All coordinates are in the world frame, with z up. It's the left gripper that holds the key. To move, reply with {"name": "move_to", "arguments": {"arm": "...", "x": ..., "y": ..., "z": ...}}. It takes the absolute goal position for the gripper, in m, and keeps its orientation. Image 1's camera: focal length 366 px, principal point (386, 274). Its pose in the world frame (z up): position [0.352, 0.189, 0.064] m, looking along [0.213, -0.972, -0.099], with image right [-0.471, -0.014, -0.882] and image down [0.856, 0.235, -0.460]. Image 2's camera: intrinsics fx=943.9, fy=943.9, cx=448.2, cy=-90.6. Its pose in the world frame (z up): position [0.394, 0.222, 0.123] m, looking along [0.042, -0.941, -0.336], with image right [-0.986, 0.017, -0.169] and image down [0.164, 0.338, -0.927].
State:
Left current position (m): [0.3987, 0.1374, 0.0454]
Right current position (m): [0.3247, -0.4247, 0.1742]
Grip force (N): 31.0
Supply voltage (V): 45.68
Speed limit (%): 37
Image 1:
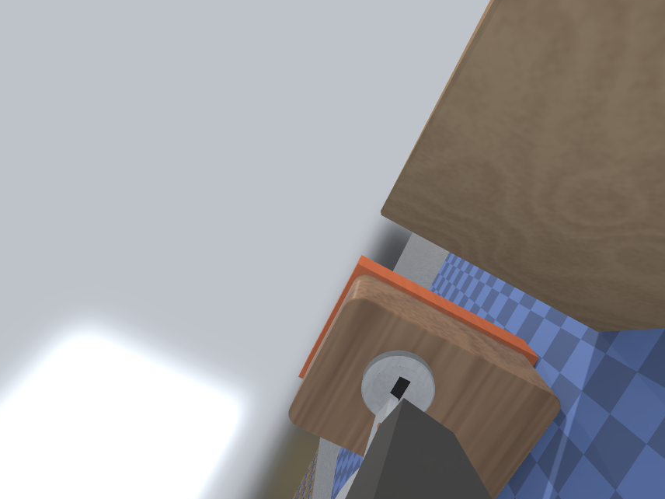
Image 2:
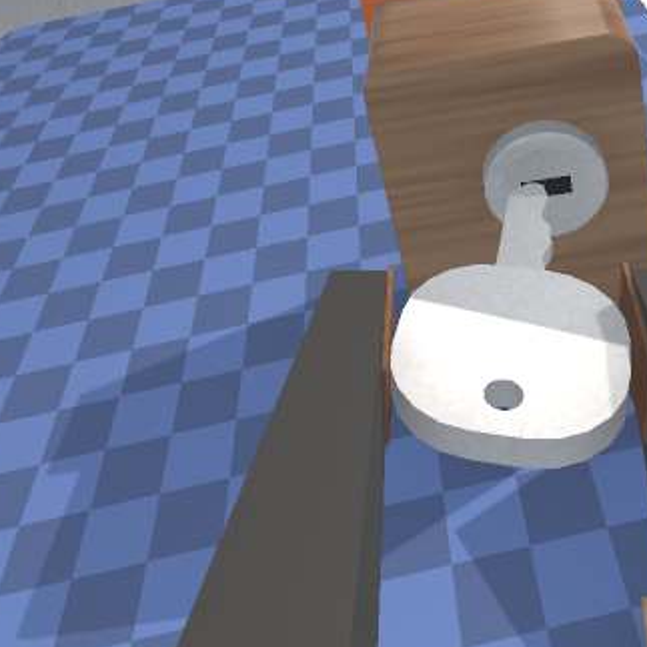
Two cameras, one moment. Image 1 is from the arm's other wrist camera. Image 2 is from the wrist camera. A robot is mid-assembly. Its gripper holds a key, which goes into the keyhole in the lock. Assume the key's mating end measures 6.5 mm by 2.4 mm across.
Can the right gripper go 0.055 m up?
{"name": "move_to", "arguments": {"arm": "right", "x": 0.3247, "y": -0.4247, "z": 0.2292}}
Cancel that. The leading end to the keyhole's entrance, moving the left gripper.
{"name": "move_to", "arguments": {"arm": "left", "x": 0.3970, "y": 0.1359, "z": 0.0446}}
